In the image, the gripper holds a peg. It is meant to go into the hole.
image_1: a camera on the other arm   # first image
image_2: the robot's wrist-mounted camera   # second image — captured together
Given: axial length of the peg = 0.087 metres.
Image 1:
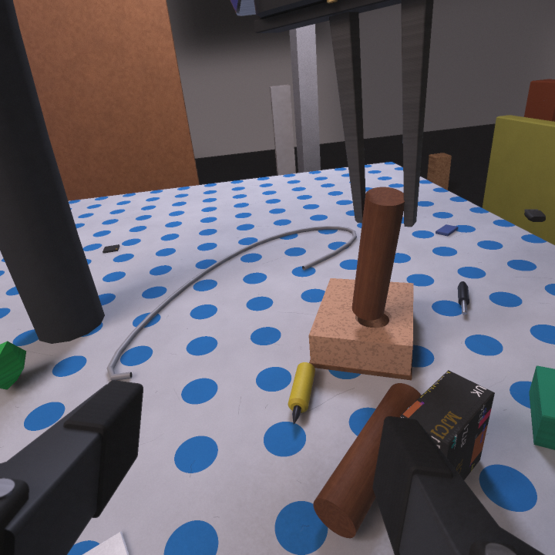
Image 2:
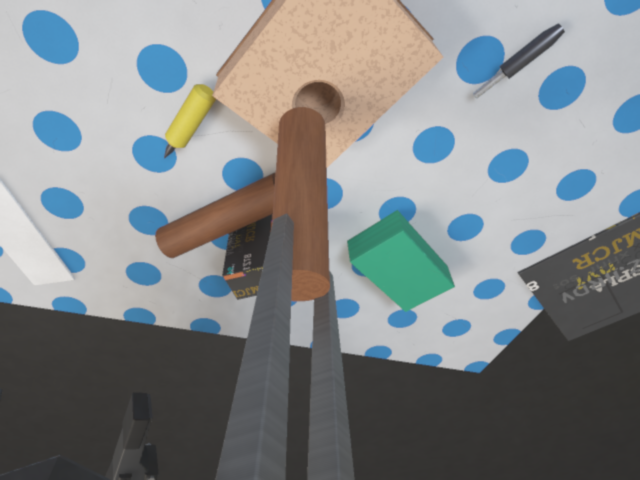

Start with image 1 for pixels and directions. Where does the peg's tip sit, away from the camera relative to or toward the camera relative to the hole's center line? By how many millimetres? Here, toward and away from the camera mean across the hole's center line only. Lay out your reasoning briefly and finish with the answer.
Image 1: tip at [367, 309], hole at [373, 317]
Image 2: tip at [302, 126], hole at [318, 105]
Let g be the gap along the axis, d the offset away from image 1's camera, and s the offset to the right in image 1
s ≈ -3.8 mm
In image 1 it looks 5.6 mm out along the axis: 0.83 g + 0.56 d = 5.6
In image 2 it looks 8.4 mm out along the axis: 0.43 g - 0.66 d + 0.62 s = 8.4
Solving: g = 12.3 mm, d = -8.3 mm
Answer: Toward, 8.3 mm

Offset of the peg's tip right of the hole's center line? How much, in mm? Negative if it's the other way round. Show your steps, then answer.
Tip at [367, 309], hole at [373, 317]
Gap along the axis ≈ 12.3 mm
Pushed straight in, it lands at [367, 323]
Its miss has a component of 5.5 px left
Scale that way ≈ 1.44 px/mm
Offset = 5.5 / 1.44 = 3.8 mm
Answer: -3.8

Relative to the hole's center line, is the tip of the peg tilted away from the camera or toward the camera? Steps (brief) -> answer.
If it were straight, the peg would be seen about 57° from end-on
It's seen about 47° from end-on
Its rear end leans 57 - 47 = 10° toward the camera, so its tip points away from the camera
Answer: Away

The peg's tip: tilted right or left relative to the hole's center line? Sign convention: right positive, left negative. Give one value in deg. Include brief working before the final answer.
Tip at [367, 309]
50 mm back along its center line: [377, 249]
If it were straight, that would be at [369, 242]
The difference has a component of 8.1 px right
At about 1.65 px/mm, that's 8.1 / 1.65 = 4.9 mm
Its rear end leans asin(4.9 / 50) = 6° that way, so its tip points left
Answer: -6
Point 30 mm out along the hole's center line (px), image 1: [374, 280]
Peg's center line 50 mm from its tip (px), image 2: [300, 207]
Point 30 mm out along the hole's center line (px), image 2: [321, 136]
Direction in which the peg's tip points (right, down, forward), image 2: [-0.01, -0.81, 0.59]
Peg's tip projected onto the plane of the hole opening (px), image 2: [301, 114]
